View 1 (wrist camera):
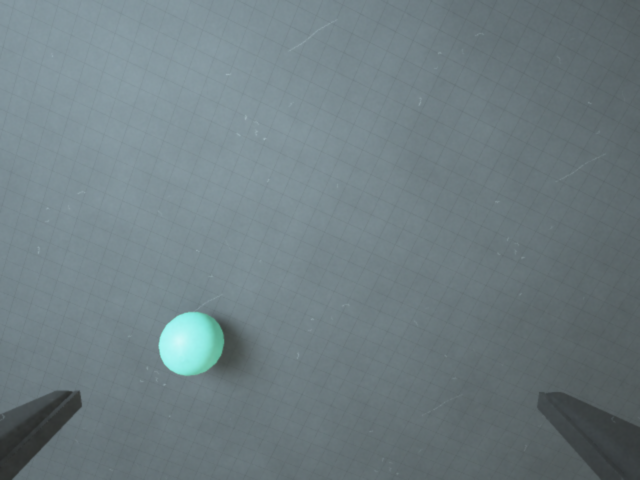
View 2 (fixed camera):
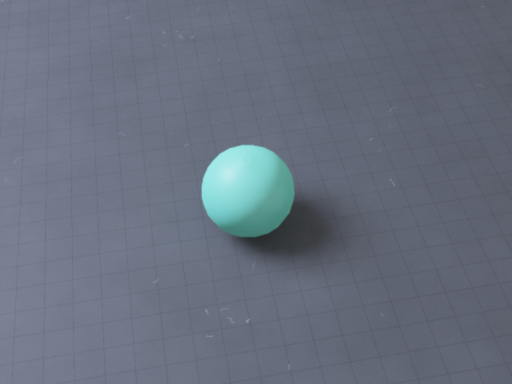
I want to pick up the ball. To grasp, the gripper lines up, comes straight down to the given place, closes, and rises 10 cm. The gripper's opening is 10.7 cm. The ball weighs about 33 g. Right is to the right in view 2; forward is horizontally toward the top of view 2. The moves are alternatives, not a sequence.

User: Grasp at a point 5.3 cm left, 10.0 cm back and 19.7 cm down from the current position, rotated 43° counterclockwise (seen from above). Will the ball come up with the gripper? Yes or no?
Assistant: No

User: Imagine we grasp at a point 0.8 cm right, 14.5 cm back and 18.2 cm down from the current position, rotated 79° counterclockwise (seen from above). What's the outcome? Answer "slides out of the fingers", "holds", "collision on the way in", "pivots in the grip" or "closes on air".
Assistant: closes on air

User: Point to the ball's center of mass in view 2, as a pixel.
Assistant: (248, 191)

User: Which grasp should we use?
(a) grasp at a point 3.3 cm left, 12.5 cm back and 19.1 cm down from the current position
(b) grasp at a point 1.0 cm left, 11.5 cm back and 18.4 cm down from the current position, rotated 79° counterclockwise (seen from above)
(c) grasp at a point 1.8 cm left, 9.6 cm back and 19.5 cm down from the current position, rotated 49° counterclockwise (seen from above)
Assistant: (a)
